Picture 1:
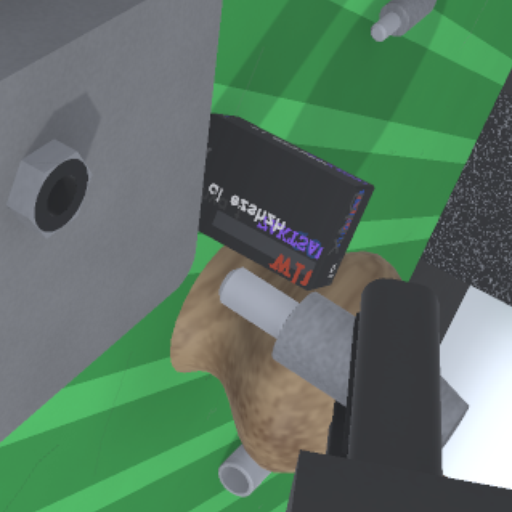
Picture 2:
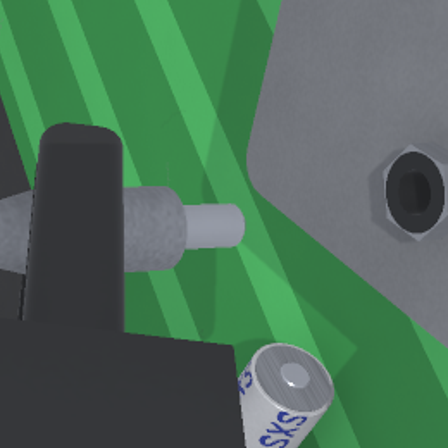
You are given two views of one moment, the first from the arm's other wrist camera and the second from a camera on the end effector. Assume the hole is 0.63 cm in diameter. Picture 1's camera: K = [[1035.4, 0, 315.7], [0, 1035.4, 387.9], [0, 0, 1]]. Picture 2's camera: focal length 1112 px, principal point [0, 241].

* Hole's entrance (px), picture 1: [61, 195]
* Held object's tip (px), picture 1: [227, 282]
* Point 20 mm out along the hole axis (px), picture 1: [176, 260]
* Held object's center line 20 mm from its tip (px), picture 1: [352, 362]
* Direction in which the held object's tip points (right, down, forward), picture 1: [-0.82, -0.54, 0.20]
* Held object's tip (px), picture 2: [236, 225]
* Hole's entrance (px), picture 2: [414, 192]
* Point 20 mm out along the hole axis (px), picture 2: [293, 204]
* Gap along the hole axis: 28.7 mm
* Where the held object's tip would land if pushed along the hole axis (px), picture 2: [413, 206]
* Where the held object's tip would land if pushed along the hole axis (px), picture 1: [58, 187]
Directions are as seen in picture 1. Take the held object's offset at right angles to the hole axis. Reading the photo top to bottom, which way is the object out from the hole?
Toward the top
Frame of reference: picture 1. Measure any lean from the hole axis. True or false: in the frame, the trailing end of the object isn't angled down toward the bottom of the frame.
False
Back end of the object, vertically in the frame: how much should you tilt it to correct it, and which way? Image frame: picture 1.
3°, up
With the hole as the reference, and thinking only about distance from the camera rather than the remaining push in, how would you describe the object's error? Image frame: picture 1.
Closer to the camera than the target
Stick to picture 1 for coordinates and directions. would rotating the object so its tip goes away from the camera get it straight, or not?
yes
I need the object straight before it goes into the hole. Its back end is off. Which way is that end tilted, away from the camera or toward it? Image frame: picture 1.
Away from the camera.
